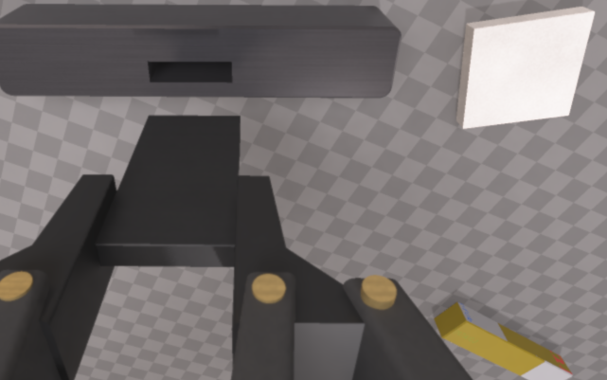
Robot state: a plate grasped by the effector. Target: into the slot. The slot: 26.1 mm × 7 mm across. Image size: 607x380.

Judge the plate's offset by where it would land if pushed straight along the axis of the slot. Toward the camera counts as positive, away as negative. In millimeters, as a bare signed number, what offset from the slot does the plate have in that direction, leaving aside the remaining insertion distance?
-4.0
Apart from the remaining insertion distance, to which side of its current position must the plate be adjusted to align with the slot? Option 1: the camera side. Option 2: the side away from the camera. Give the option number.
1
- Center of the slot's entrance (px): (190, 72)
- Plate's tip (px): (195, 124)
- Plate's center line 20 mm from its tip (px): (186, 166)
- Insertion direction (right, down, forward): [0.01, -0.52, 0.86]
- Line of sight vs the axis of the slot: 24°
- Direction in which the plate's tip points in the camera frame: [0.01, -0.52, 0.86]
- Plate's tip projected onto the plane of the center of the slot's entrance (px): (203, 87)
